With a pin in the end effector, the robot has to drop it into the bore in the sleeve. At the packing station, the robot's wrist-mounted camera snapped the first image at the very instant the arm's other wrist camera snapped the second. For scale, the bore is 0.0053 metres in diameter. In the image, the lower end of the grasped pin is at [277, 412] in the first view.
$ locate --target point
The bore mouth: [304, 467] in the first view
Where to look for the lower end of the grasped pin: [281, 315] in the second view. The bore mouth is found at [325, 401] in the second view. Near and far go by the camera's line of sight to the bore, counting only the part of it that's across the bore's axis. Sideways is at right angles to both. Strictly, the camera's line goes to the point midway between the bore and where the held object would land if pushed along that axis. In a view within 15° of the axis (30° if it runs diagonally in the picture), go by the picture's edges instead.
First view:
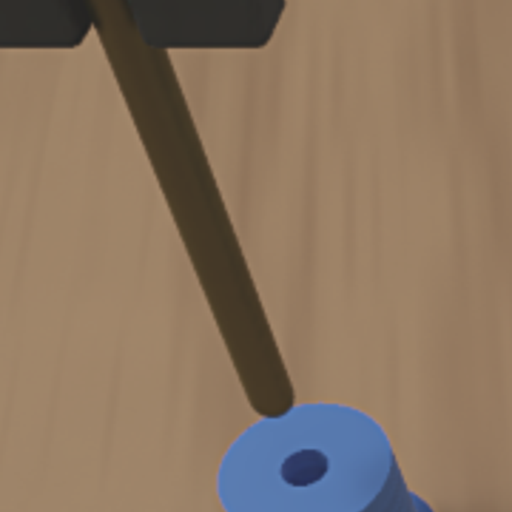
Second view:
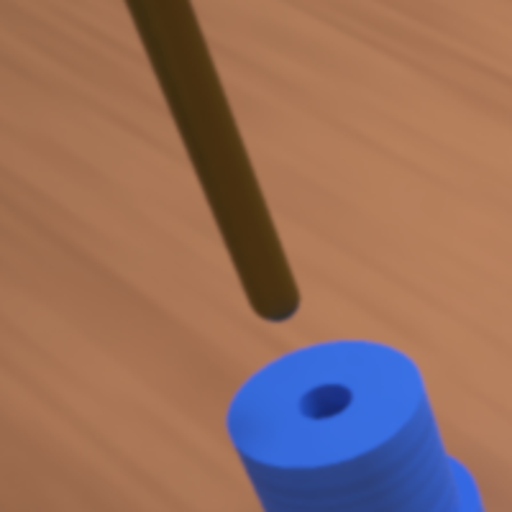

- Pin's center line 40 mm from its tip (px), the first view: [133, 43]
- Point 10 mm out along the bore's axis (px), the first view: [274, 405]
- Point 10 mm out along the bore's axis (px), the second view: [293, 320]
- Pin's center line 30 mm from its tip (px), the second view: [169, 29]
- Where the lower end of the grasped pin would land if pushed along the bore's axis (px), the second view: [314, 398]
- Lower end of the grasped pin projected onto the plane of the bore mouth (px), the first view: [308, 475]

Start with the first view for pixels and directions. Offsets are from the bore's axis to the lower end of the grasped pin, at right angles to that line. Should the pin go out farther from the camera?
Yes

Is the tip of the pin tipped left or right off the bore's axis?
Left

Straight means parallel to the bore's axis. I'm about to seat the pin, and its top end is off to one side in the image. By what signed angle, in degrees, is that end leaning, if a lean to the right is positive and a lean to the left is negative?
4°

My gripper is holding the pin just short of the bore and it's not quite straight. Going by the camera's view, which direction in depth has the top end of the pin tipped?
Away from the camera

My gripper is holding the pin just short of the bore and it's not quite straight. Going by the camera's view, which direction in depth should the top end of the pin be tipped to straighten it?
Toward the camera

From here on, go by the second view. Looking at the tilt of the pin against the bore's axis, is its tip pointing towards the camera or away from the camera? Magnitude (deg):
Away, 5°

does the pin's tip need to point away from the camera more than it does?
no
